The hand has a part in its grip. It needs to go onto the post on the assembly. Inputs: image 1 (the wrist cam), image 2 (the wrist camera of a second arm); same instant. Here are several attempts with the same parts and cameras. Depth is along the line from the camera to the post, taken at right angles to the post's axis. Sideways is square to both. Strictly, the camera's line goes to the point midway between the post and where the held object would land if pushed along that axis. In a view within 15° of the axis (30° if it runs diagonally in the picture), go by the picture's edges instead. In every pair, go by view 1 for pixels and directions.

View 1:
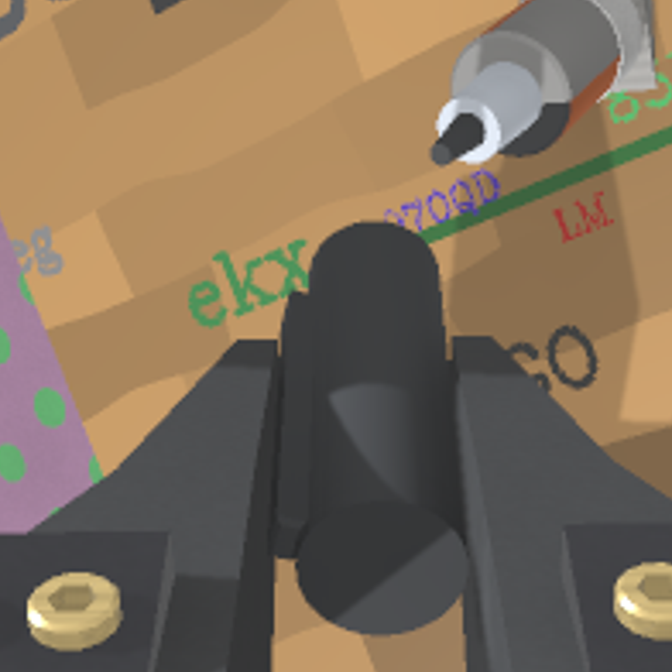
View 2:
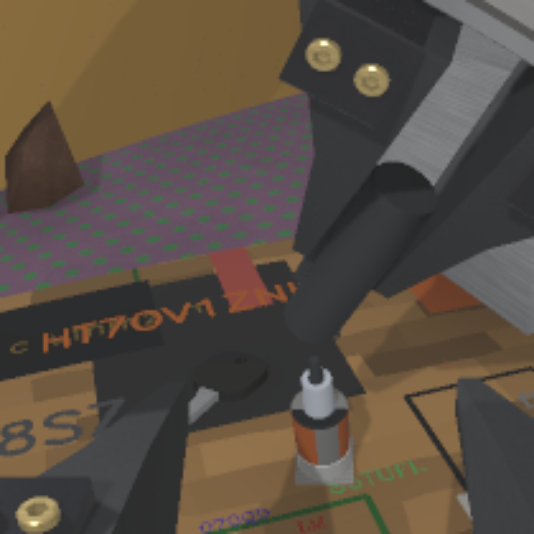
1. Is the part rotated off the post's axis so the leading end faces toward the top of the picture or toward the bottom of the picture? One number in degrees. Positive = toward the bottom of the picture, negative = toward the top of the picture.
-21
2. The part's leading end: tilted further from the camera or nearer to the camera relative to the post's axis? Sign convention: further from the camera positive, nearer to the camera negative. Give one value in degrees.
19
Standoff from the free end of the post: 20.2 mm

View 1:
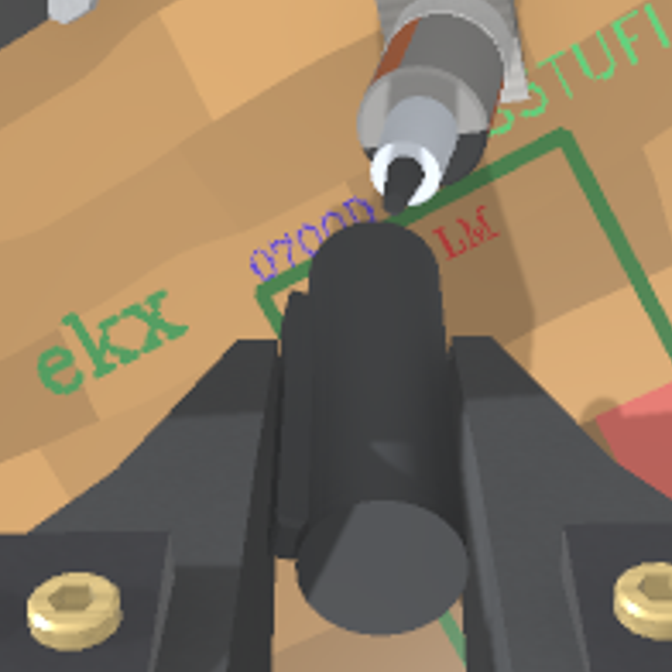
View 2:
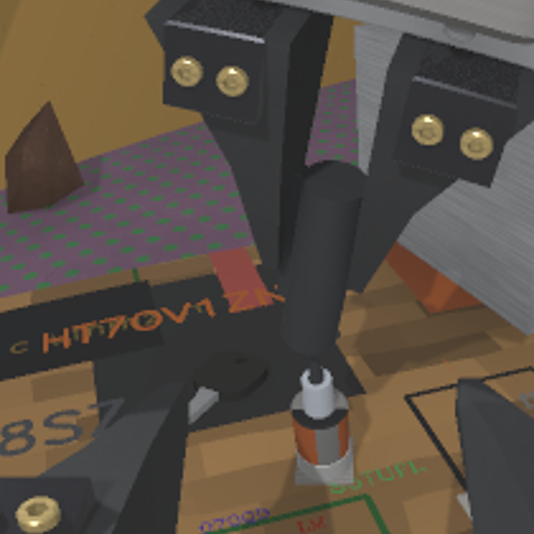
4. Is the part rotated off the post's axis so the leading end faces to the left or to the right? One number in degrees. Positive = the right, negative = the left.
-10
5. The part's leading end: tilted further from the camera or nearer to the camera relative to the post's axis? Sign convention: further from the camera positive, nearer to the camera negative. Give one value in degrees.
4
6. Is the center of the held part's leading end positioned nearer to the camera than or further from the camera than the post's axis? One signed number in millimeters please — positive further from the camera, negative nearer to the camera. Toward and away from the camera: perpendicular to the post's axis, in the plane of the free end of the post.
2.3
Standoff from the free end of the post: 12.0 mm

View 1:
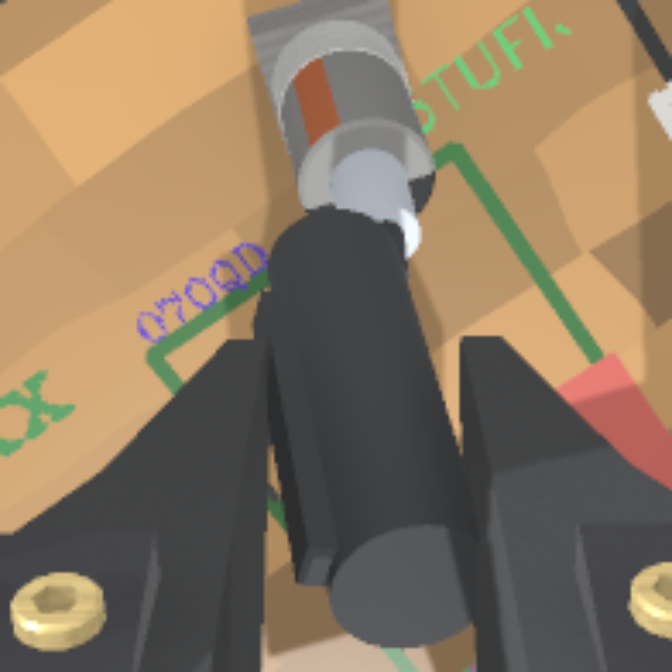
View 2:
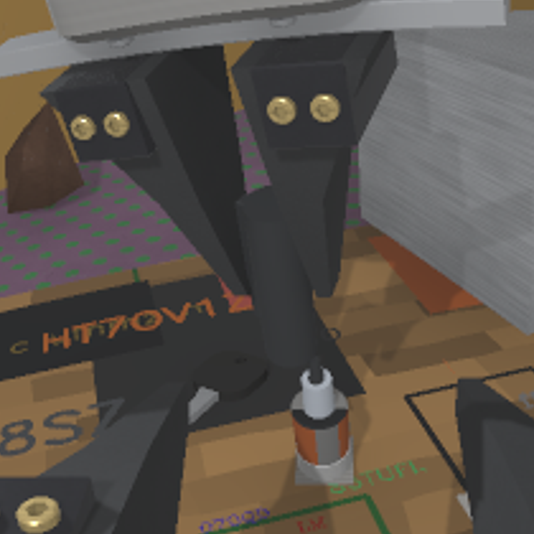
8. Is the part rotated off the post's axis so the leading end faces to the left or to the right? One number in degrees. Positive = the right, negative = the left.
0
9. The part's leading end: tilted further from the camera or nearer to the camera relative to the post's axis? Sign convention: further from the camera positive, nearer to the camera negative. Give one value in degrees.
0
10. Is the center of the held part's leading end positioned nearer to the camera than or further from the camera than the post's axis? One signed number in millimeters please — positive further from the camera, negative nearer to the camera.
-3.7
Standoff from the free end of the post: 0.2 mm

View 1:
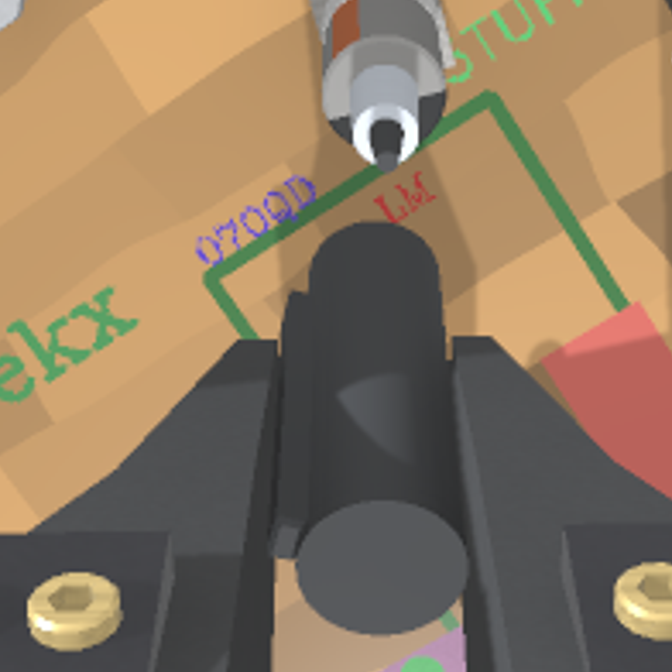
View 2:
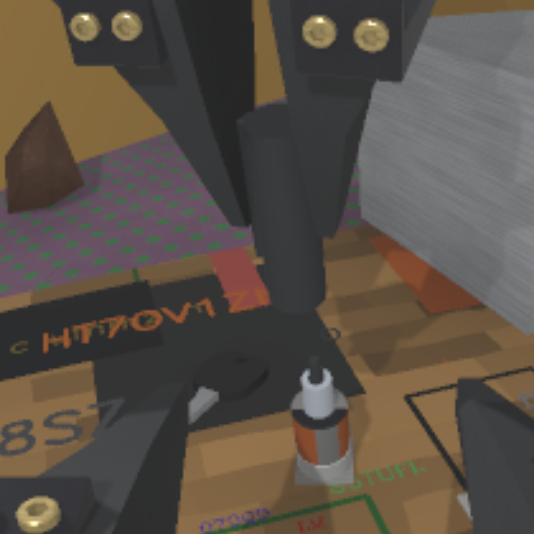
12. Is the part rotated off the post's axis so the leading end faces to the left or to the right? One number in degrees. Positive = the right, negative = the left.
0
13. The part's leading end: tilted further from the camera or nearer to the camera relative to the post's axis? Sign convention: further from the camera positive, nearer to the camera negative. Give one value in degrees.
0
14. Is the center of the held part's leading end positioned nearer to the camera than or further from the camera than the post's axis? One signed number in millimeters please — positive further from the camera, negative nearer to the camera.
1.7
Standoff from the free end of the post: 24.5 mm
